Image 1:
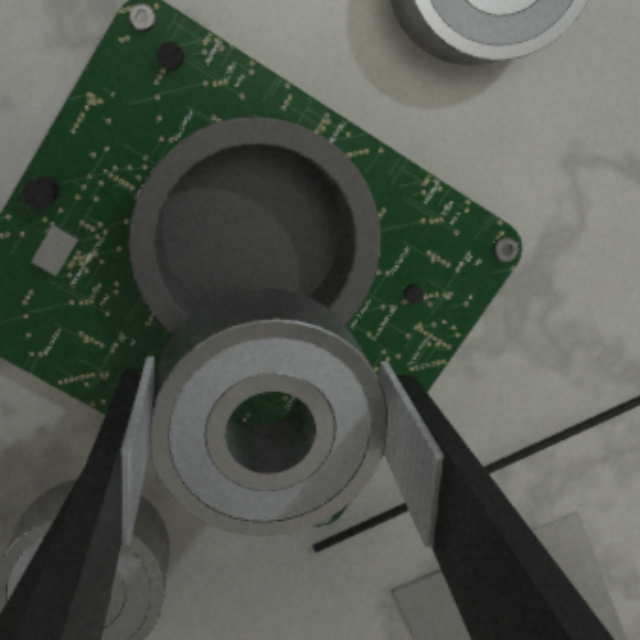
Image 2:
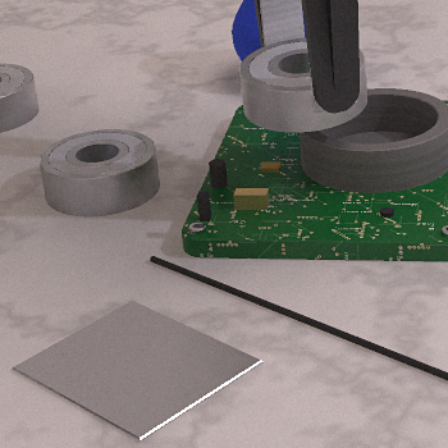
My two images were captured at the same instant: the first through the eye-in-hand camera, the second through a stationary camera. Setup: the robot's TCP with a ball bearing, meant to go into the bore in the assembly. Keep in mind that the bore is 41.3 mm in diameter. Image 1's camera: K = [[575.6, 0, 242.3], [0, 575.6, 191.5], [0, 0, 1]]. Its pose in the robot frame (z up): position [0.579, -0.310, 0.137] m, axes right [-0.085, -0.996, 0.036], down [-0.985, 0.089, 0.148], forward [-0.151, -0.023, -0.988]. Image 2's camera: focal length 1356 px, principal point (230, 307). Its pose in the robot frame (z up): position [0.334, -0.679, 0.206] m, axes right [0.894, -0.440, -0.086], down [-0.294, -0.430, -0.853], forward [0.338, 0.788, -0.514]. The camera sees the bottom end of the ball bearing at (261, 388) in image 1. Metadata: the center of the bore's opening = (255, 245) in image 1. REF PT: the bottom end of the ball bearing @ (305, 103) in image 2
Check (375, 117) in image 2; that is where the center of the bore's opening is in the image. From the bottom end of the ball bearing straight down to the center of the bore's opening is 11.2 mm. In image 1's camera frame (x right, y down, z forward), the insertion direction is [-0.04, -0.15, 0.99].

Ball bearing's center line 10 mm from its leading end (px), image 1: (267, 418)
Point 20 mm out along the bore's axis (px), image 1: (262, 273)
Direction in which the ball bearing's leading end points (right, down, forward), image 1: [-0.08, -0.19, 0.98]
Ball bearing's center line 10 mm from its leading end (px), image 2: (302, 75)
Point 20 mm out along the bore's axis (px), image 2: (374, 61)
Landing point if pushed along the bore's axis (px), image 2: (307, 135)
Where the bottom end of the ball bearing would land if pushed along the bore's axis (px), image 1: (257, 362)
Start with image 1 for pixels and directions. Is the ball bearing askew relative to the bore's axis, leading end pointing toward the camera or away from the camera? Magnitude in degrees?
Toward, 3°
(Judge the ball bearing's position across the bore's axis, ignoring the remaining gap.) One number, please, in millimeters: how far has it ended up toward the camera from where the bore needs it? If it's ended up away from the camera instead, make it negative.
-25 mm
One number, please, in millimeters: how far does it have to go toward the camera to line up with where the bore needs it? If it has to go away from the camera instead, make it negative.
+25 mm
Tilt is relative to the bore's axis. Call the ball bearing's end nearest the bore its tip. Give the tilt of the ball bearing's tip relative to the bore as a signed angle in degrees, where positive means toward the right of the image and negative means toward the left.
-2°
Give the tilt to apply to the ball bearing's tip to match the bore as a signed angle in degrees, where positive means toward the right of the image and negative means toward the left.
+2°
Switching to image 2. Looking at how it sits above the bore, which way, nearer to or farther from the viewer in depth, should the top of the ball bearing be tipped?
Away from the viewer
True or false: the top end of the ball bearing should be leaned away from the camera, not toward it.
True
